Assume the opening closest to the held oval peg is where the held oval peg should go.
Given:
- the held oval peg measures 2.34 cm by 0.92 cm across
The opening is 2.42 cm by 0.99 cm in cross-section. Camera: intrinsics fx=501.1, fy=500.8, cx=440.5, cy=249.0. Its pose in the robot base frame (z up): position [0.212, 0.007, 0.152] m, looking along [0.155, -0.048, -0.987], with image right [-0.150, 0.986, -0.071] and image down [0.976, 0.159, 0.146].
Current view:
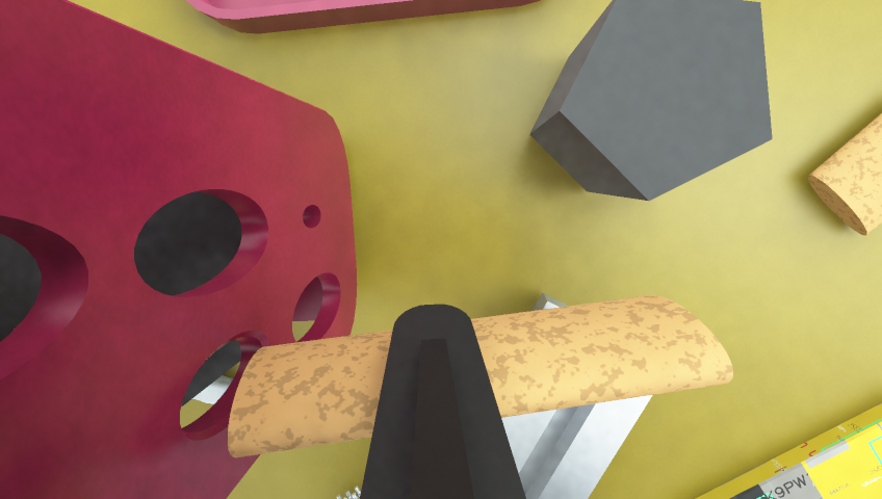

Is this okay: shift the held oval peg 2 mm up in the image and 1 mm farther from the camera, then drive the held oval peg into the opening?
Not yet. Tilt the held oval peg's back end 7.0 degrees down in the image and 7.6 degrees closer to the camera, pivoting on its tip. Turn it 7.8 degrees clockwise, as seen from its back end. Then make that move, and guide it straight in.

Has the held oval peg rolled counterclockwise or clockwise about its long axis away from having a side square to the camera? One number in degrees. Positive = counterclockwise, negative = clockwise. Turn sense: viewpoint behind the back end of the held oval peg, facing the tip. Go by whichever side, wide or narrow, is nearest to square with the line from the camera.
29.3

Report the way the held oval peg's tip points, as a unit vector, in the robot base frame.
[0.25, -0.95, 0.17]

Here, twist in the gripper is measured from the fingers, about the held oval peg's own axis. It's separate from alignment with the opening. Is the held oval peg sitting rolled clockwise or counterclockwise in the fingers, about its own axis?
clockwise

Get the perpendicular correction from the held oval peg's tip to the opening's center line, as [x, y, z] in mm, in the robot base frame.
[-1.5, -0.3, -2.3]
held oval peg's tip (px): (253, 395)
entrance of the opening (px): (233, 378)
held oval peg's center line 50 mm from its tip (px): (601, 345)
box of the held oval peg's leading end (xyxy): [227, 347, 272, 457]
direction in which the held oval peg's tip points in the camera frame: [-0.99, 0.12, -0.08]
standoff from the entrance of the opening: 4 mm
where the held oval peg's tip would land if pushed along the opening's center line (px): (226, 395)
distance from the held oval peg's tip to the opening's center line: 3 mm
